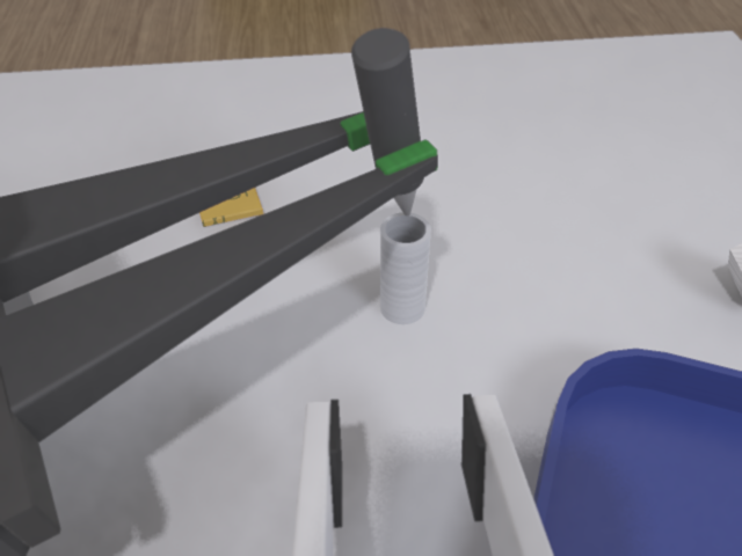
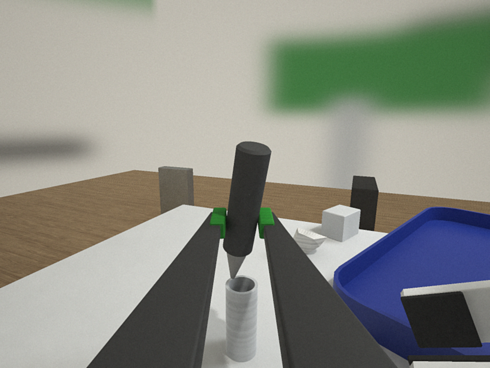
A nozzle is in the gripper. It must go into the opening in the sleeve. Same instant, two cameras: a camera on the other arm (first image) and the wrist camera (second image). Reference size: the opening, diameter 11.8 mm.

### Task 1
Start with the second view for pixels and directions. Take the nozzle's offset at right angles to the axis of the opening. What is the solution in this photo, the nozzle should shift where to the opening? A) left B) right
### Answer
B

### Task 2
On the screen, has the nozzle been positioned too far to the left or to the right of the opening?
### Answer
It has been positioned too far to the left.

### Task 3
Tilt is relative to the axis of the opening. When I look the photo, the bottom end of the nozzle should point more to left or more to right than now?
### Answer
right

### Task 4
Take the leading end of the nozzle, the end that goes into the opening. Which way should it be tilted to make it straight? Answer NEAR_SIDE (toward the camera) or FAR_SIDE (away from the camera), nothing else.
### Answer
NEAR_SIDE

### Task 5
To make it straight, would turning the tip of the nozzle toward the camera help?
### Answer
Yes

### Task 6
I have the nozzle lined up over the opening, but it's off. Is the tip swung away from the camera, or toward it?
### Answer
Away from the camera.

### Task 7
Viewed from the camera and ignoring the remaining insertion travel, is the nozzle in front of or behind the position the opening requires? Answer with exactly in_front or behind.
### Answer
behind

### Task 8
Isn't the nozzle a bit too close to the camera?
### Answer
No
